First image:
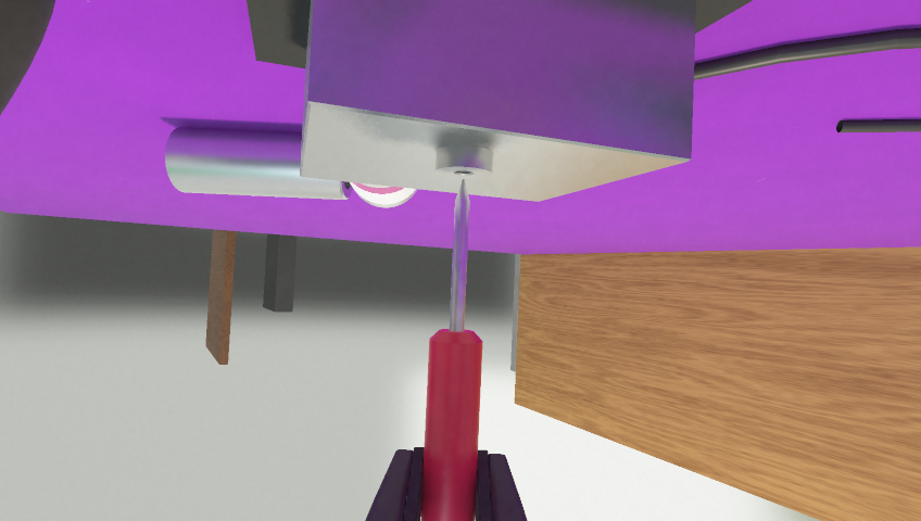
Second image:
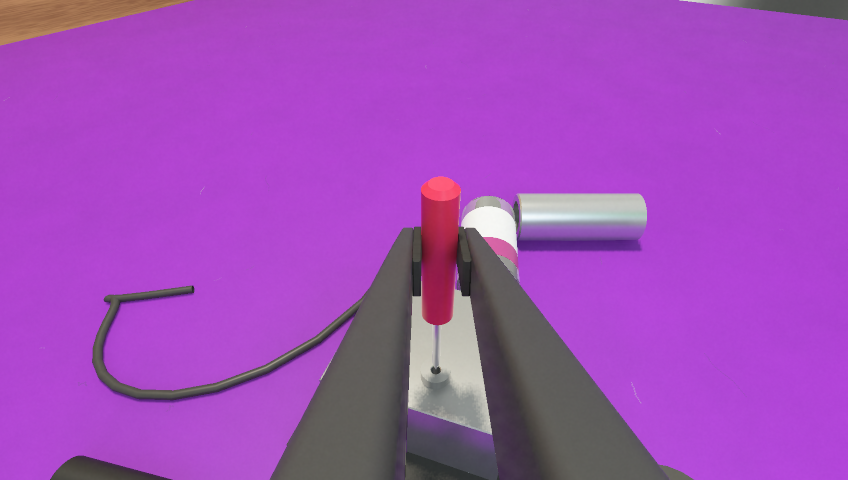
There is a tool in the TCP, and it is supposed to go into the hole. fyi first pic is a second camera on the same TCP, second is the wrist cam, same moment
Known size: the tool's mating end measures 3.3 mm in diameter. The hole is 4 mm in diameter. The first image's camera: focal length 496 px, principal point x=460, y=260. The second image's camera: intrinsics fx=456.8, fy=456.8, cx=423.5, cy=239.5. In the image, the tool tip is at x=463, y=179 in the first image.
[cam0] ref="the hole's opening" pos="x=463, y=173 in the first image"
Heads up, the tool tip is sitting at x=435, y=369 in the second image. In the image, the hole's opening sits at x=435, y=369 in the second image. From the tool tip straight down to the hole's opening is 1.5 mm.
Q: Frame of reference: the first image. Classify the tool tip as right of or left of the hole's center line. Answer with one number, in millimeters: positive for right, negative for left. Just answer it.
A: 0
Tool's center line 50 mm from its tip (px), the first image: x=452, y=407
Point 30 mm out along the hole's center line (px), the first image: x=457, y=308
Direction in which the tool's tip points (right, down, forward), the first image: [0.05, -1.00, 0.03]
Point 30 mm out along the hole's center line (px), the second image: x=437, y=323
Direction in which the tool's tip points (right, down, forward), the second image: [0.00, 0.77, 0.64]
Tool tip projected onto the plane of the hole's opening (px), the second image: x=435, y=371
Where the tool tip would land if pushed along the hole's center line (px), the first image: x=463, y=172
